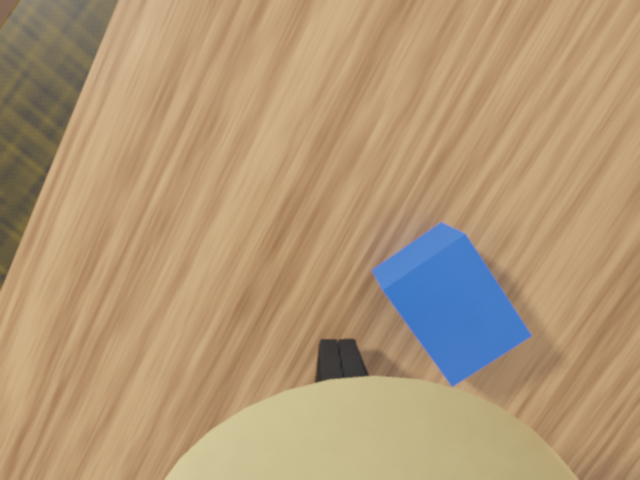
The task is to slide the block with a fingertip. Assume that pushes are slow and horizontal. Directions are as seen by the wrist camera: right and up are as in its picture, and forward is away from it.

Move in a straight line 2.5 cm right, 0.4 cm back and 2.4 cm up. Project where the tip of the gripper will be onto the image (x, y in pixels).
[411, 299]

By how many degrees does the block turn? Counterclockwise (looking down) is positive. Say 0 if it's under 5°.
-32

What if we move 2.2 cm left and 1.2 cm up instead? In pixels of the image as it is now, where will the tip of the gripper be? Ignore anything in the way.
[273, 332]

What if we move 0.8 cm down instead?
[337, 392]

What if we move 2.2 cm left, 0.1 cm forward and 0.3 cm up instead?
[272, 357]
